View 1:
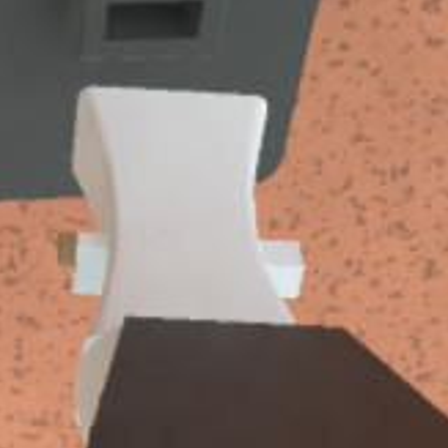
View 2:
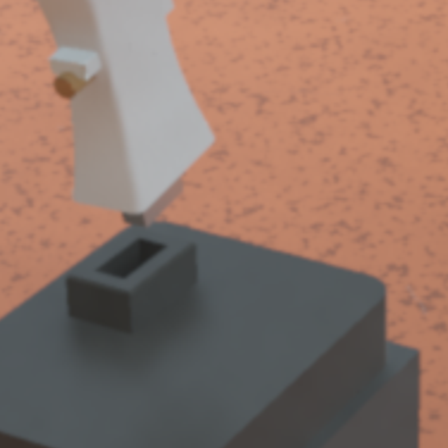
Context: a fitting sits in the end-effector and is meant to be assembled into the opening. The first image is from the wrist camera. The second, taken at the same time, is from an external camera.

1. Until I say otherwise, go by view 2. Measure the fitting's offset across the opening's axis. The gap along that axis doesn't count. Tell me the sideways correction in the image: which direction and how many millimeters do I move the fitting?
Left, 3.3 mm

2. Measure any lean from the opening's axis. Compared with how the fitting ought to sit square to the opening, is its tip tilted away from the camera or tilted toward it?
Away from the camera

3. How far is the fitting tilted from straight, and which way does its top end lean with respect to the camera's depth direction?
6 degrees, top end toward the camera

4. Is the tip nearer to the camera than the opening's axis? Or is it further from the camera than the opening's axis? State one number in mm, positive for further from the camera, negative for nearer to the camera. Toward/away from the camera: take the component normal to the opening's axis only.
-2.6

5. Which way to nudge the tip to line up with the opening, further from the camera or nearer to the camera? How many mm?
2.6 mm further

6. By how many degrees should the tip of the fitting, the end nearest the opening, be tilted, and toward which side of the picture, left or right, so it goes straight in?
9° to the left

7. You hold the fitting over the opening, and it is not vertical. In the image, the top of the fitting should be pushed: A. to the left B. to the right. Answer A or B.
B
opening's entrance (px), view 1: (153, 20)
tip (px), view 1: (164, 103)
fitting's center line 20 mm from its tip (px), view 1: (176, 220)
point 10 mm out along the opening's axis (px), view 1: (174, 76)
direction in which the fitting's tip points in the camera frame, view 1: [0.00, -0.64, 0.77]
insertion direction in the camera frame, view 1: [-0.16, -0.69, 0.70]
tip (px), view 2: (154, 207)
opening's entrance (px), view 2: (131, 258)
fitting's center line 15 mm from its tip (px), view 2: (131, 111)
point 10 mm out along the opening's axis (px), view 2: (128, 191)
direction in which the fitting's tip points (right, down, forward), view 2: [0.09, 0.85, 0.53]
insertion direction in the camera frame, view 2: [-0.04, 0.91, 0.42]
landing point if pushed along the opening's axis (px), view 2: (157, 266)
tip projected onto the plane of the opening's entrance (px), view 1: (147, 53)
